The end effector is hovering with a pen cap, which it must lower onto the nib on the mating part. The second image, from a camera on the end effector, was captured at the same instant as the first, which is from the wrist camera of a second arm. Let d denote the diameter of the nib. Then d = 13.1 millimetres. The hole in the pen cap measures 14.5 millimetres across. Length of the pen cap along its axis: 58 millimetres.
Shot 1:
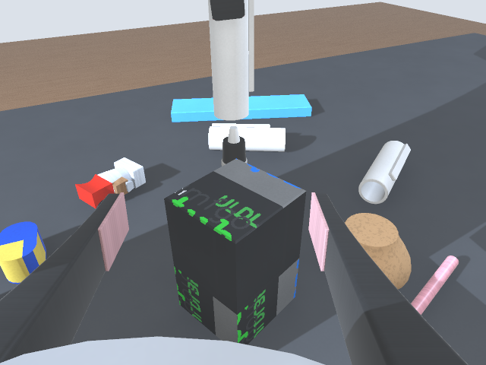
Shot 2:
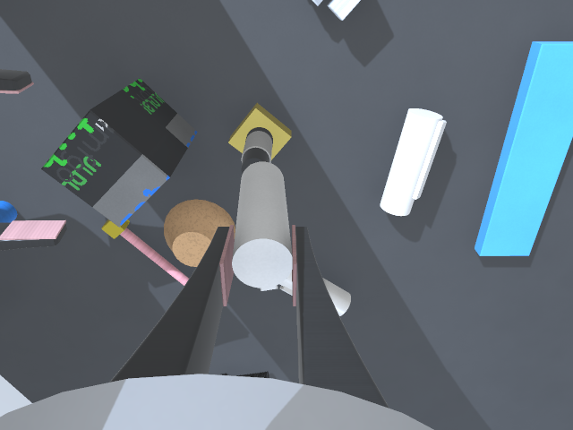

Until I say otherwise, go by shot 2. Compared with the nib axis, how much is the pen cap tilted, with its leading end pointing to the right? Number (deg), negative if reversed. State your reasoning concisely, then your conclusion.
Leading end at (262, 181)
50 mm back along its center line: (262, 249)
If it were straight, that would be at (254, 249)
The difference has a component of 8.3 px to the right
At about 3.21 px/mm, that's 8.3 / 3.21 = 2.6 mm
Its tail end leans asin(2.6 / 50) = 3° that way, so its leading end points to the left
Final answer: -3
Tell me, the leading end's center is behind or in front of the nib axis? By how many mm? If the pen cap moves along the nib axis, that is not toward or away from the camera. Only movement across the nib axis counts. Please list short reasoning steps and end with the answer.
Shot 2: leading end at (262, 181), nib at (253, 177)
Shot 1: leading end at (231, 114), nib at (233, 127)
Let g be the gap along the axis, d the offset away from shot 2's camera, and s the offset to the right in shot 2
s ≈ 4.2 mm
In shot 2 it looks 0.9 mm out along the axis: 0.42 g + 0.91 d - 0.03 s = 0.9
In shot 1 it looks 6.7 mm out along the axis: 0.9 g - 0.05 d + 0.43 s = 6.7
Solving: g = 5.4 mm, d = -1.3 mm
Final answer: 1.3 mm in front
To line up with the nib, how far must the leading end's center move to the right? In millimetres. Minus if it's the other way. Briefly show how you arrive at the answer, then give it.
Leading end at (262, 181), nib at (253, 177)
Gap along the axis ≈ 5.4 mm
Pushed straight on, it lands at (263, 176)
Its miss has a component of 9.7 px to the right
Scale that way ≈ 2.32 px/mm
Offset = 9.7 / 2.32 = 4.2 mm
Final answer: -4.2
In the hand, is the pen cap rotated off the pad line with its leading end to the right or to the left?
Left
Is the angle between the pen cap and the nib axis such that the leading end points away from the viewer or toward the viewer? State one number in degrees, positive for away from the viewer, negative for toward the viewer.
1
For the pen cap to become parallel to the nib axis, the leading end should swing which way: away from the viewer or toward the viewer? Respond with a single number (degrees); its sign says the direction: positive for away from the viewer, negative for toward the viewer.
-1
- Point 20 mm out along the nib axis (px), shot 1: (232, 90)
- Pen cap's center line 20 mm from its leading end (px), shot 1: (230, 75)
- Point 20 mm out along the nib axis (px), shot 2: (249, 198)
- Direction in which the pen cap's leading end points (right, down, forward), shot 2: [-0.05, -0.50, 0.87]
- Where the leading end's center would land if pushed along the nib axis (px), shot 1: (231, 123)
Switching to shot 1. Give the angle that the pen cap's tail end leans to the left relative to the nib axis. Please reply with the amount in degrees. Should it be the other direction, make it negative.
0
